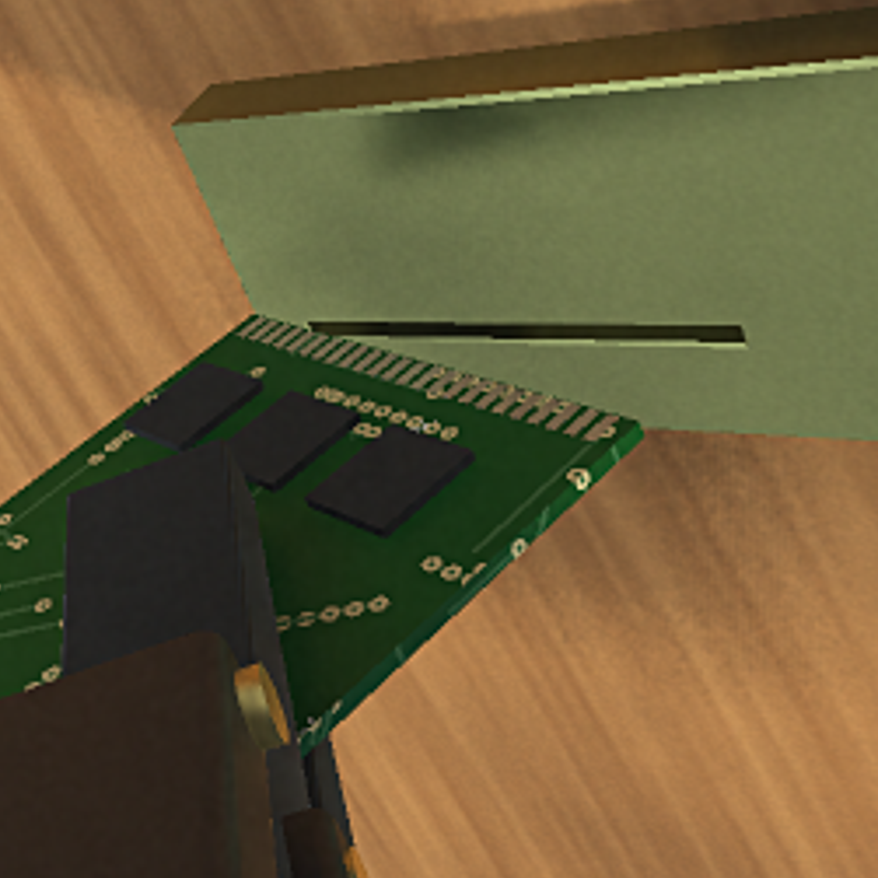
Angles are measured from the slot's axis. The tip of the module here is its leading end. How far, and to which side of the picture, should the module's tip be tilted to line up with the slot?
14° to the left

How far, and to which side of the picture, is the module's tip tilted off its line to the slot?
14° to the right

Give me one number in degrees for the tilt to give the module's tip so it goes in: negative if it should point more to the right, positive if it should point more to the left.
+14°

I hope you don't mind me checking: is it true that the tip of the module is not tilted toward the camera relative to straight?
No

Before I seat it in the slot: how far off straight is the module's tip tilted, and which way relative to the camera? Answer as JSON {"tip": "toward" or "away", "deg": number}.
{"tip": "toward", "deg": 10}

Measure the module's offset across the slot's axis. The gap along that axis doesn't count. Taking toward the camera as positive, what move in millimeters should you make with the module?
-12.9 mm

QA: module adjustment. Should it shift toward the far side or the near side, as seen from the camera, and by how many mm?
Far side, 12.9 mm
